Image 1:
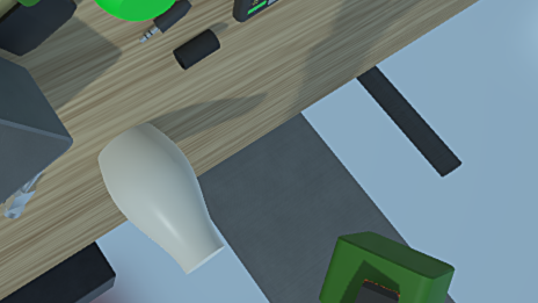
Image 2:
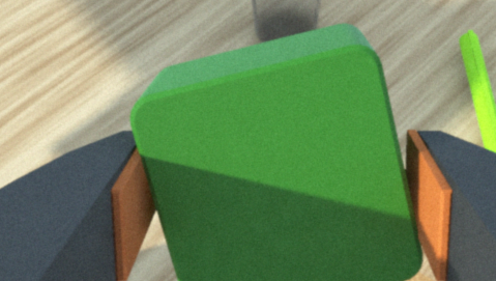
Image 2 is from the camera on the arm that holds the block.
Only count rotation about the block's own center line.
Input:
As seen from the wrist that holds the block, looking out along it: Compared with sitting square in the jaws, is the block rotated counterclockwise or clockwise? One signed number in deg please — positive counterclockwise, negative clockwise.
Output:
+14
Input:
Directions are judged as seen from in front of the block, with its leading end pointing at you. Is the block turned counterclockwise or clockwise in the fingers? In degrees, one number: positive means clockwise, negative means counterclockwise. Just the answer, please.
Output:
+14
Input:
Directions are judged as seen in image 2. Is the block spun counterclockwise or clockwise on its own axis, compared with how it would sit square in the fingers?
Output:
counterclockwise
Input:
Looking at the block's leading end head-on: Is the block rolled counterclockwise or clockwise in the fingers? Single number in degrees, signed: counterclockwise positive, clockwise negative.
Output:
-14
